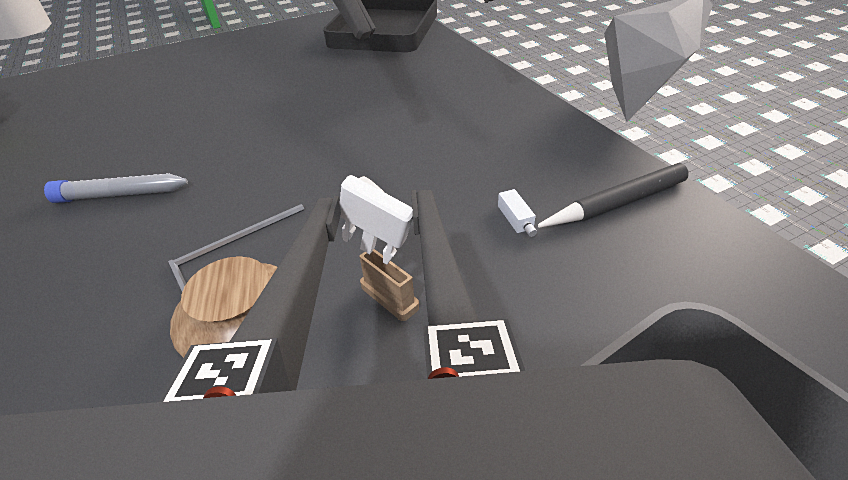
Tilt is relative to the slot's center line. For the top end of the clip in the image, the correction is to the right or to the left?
left
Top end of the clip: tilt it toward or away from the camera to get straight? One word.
away
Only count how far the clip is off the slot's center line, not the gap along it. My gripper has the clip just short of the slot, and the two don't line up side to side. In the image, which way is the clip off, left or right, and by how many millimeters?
Left, 6.6 mm
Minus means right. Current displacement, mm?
6.6 mm
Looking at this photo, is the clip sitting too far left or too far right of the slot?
It's sitting too far left.
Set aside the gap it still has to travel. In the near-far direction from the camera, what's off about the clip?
It's too near the camera.
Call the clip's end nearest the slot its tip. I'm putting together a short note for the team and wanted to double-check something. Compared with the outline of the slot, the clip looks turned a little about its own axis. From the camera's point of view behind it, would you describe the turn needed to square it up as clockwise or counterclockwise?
Clockwise
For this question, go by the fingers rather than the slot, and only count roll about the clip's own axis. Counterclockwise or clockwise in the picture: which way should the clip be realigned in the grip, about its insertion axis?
counterclockwise
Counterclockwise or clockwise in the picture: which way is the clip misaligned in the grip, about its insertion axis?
clockwise
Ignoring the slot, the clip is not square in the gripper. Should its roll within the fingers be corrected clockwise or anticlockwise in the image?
Anticlockwise
